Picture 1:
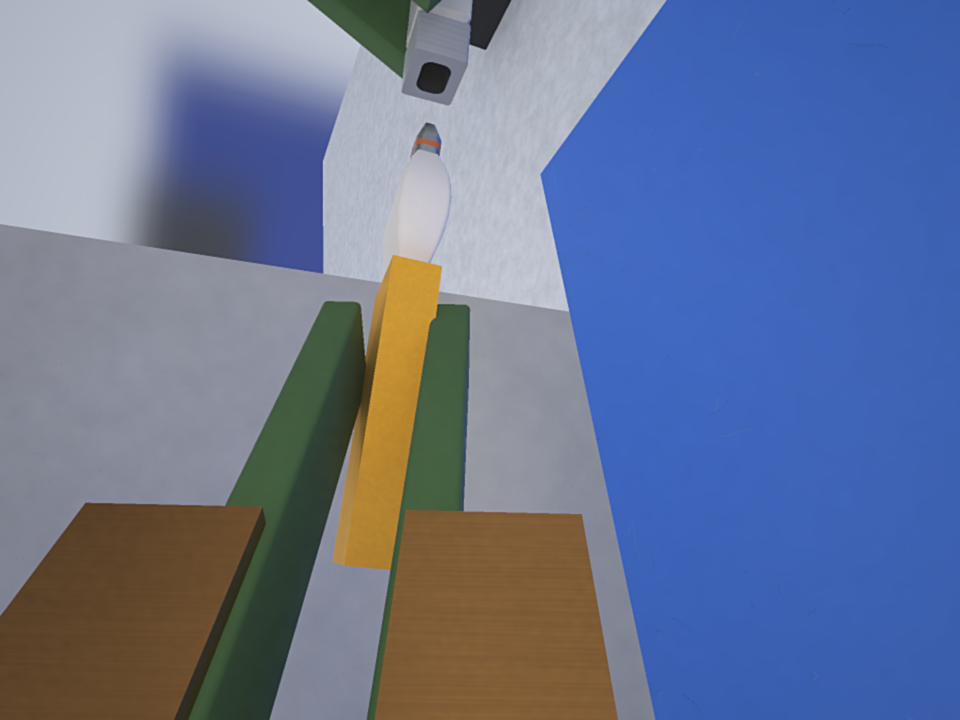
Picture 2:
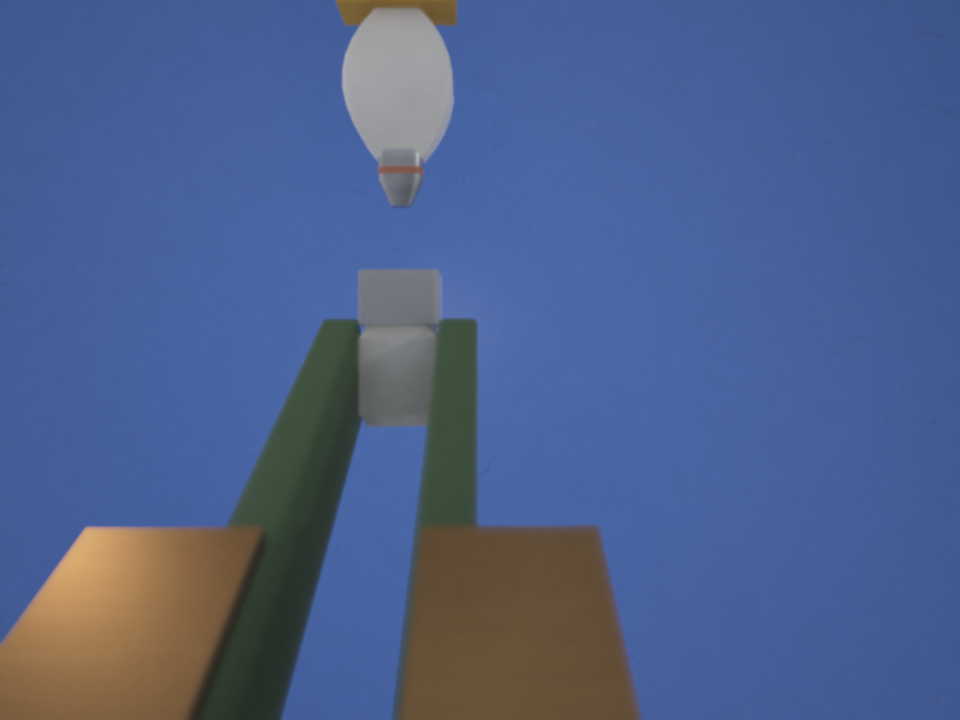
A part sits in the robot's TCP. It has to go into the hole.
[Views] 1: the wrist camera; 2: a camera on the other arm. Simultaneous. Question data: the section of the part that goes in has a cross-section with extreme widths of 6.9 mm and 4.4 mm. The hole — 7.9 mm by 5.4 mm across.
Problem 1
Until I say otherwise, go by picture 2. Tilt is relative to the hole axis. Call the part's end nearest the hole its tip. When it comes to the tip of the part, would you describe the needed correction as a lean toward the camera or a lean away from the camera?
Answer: Toward
